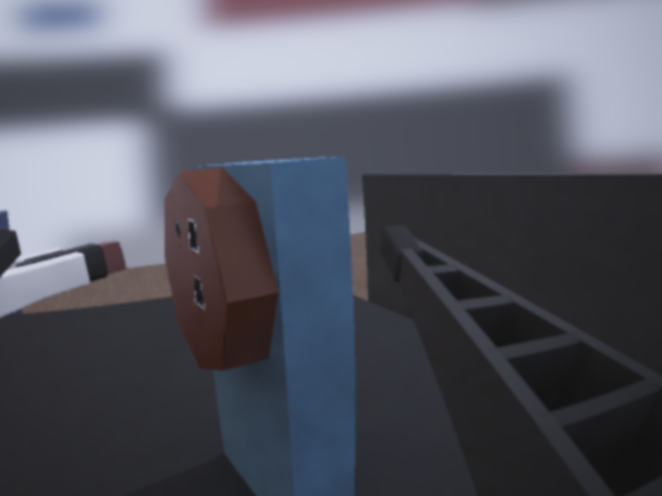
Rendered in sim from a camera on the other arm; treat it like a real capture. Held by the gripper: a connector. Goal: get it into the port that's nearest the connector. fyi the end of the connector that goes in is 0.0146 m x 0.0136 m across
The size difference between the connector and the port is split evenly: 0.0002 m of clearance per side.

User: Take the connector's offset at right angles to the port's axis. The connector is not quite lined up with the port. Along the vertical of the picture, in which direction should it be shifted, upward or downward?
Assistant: Upward
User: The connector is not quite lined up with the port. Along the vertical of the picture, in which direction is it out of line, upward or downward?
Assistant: Downward
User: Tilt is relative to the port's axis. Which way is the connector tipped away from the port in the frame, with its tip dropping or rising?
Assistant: rising
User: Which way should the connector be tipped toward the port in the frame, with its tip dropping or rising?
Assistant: dropping
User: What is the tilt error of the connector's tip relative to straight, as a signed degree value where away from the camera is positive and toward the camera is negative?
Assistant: +17°
